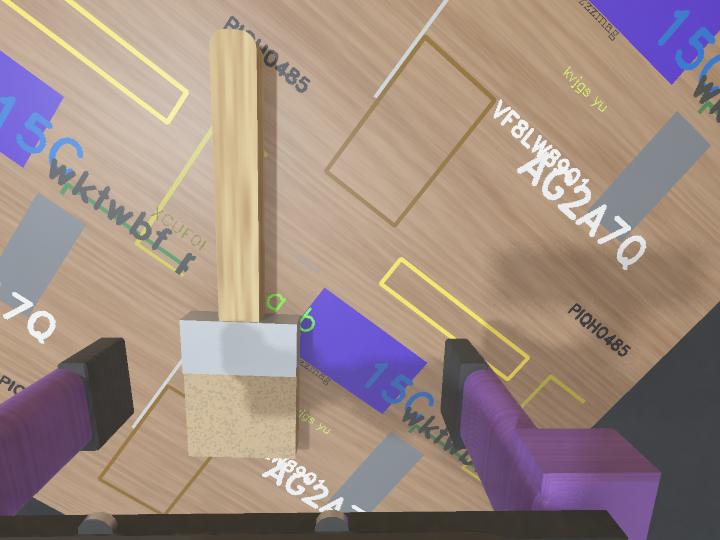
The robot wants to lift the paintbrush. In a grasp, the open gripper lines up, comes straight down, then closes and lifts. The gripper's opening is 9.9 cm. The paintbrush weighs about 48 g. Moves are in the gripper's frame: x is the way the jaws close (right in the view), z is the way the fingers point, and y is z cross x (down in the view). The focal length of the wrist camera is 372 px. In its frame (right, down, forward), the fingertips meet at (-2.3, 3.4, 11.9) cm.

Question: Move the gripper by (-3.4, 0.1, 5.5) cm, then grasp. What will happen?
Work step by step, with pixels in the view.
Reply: Open fingertips: (125, 318) and (341, 319)
Their height above the table: 0.7 cm
Way in: clear.
The fingers overlap it by 0.6 cm from their tips.
Width at the pads: 5.2 cm
Once gripped, the pads press on it head-on.
Weight: about 48 g
Center of mass: (242, 314), 0.4 cm horizontally from the middle of where it's gripped
The pads can hold that.
Answer: It's held firmly, and lifts cleanly.

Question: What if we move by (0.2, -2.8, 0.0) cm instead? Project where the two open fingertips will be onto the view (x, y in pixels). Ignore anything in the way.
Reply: (124, 291) and (453, 293)

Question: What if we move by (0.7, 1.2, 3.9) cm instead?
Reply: (203, 355) and (434, 356)

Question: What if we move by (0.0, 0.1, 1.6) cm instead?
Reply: (156, 357) and (431, 357)

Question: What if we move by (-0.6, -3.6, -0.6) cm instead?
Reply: (82, 267) and (435, 271)
